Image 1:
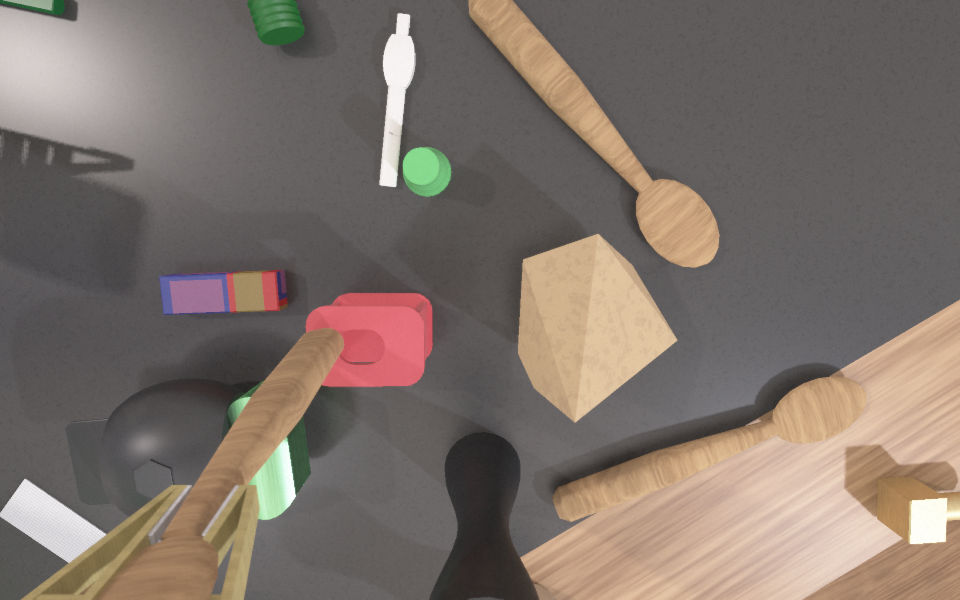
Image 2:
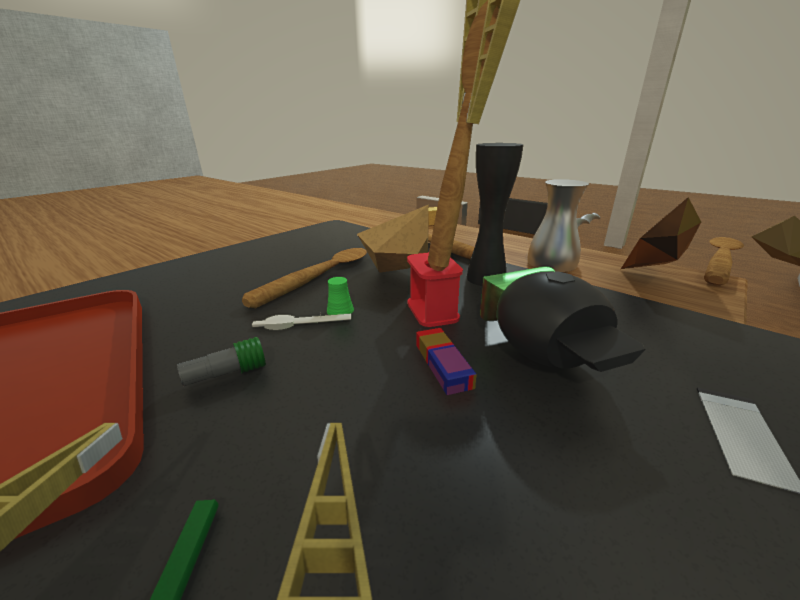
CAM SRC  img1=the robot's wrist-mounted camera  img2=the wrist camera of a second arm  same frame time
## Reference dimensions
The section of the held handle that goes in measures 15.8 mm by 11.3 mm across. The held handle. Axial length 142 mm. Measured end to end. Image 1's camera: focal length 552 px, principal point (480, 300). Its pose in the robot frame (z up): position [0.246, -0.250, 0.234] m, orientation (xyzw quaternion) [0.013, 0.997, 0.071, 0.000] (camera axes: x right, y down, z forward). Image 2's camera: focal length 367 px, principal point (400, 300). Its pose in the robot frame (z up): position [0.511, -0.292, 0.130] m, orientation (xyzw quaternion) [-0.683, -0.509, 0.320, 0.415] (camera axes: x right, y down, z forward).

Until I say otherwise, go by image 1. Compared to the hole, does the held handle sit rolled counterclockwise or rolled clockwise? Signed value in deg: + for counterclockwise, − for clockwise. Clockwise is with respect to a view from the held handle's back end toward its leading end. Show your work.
Across its leading end, its midline runs from (322, 331) to (327, 348)
Matched to the hole, that would run from (324, 331) to (325, 348)
So it's rolled about 12° counterclockwise
Answer: +12
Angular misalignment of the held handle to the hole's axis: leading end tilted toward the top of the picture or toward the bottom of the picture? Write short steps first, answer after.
Leading end at (325, 339)
50 mm back along its center line: (276, 407)
If it were straight, that would be at (274, 379)
The difference has a component of 29.0 px toward the bottom of the picture
At about 3.55 px/mm, that's 29.0 / 3.55 = 8.2 mm
Its back end leans asin(8.2 / 50) = 9° that way, so its leading end points toward the top of the picture
Answer: up
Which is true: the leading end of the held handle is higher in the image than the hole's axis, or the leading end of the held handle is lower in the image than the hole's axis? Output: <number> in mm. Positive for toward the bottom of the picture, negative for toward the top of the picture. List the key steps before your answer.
Leading end at (325, 339), hole at (360, 347)
Gap along the axis ≈ 1.8 mm
Pushed straight in, it lands at (326, 338)
Its miss has a component of 8.5 px toward the top of the picture
Scale that way ≈ 2.69 px/mm
Offset = 8.5 / 2.69 = 3.2 mm
Answer: -3.2
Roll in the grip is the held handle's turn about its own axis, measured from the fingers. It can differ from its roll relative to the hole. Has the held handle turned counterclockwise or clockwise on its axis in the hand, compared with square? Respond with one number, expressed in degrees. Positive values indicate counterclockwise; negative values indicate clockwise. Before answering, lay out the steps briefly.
Across its leading end, its midline runs from (322, 331) to (327, 348)
Square in the fingers, that would run from (324, 331) to (325, 348)
So it's rolled about 12° counterclockwise
Answer: +12
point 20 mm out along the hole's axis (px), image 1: (347, 360)
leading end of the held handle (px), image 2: (436, 268)
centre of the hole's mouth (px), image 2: (434, 263)
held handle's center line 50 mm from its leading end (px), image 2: (452, 190)
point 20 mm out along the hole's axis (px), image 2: (435, 235)
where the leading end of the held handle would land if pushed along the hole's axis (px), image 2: (436, 270)
